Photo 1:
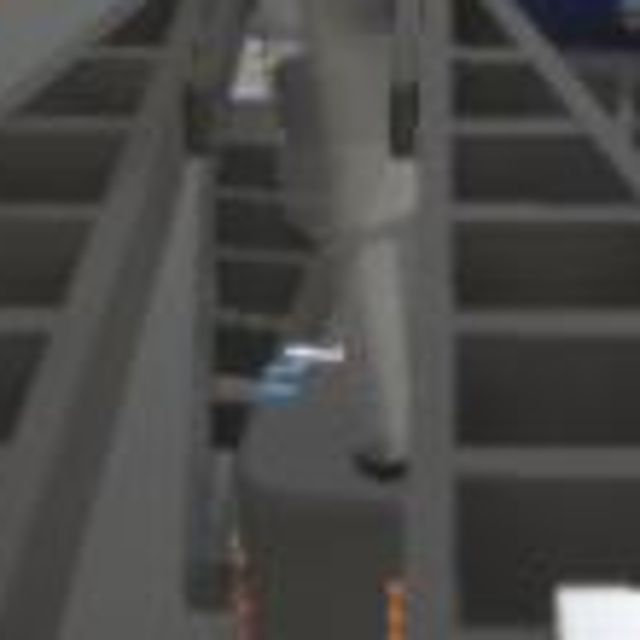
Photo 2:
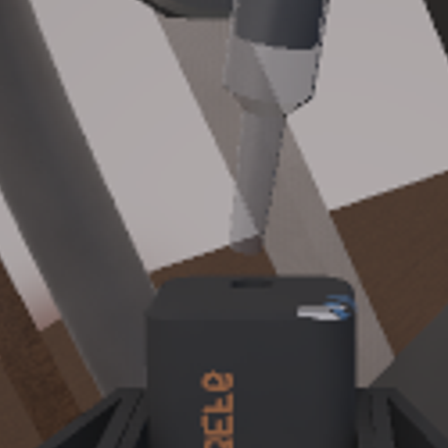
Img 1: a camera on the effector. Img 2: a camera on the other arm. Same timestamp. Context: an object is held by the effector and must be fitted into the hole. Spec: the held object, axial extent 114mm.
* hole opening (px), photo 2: x=251, y=283
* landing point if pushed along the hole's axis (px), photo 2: x=245, y=277
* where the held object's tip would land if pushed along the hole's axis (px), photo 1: x=389, y=490
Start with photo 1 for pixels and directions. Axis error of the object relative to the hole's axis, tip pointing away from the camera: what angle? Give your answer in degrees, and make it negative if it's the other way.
-13
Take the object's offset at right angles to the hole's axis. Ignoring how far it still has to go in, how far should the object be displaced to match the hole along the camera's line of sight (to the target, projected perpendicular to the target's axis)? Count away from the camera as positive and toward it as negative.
+4.2 mm
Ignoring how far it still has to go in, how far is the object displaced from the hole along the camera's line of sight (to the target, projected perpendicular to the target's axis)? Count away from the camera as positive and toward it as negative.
-4.2 mm
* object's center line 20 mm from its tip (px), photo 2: x=265, y=110
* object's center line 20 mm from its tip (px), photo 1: x=359, y=235
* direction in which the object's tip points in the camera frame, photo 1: [0.13, 0.98, 0.15]
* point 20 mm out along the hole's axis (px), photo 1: x=384, y=273
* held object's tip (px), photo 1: x=389, y=450
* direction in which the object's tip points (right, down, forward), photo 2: [-0.16, 0.90, 0.41]
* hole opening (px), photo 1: x=386, y=458
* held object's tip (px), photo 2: x=245, y=247
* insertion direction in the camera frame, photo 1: [0.00, 0.93, 0.37]
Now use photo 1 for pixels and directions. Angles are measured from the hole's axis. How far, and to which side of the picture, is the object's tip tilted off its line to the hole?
7° to the right
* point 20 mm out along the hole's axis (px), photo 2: x=249, y=138
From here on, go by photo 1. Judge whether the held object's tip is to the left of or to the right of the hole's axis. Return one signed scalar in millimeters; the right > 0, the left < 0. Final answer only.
0.3
